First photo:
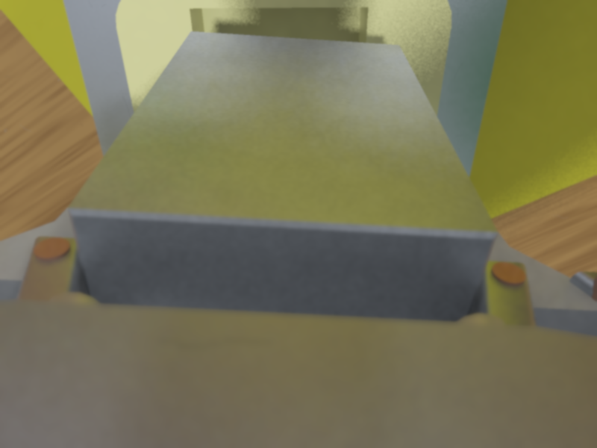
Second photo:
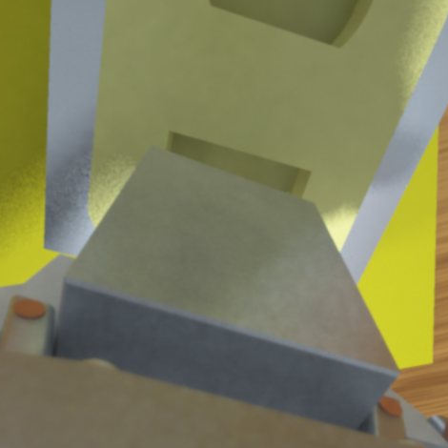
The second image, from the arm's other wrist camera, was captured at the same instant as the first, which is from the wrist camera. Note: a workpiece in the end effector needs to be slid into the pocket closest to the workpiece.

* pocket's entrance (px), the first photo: (280, 73)
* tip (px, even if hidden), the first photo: (291, 109)
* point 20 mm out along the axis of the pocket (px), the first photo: (278, 96)
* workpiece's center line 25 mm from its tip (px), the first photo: (289, 151)
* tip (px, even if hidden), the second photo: (215, 231)
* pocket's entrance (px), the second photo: (227, 203)
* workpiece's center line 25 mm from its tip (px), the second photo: (213, 266)
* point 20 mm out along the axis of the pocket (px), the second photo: (227, 222)
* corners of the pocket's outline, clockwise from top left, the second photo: (169, 130), (311, 171), (276, 265), (150, 233)
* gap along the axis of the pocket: 30.3 mm
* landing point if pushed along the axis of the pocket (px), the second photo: (217, 202)
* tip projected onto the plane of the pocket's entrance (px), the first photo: (292, 72)

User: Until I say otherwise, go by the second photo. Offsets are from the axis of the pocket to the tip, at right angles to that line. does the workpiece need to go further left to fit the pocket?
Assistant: no

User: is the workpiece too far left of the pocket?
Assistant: yes

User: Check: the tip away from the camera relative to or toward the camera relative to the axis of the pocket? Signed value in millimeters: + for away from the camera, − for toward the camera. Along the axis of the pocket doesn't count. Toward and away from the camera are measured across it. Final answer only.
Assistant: -0.6

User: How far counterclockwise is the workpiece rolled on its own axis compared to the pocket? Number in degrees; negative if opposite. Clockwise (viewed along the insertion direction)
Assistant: -4

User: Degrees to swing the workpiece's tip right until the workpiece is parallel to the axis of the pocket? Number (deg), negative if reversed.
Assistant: 0
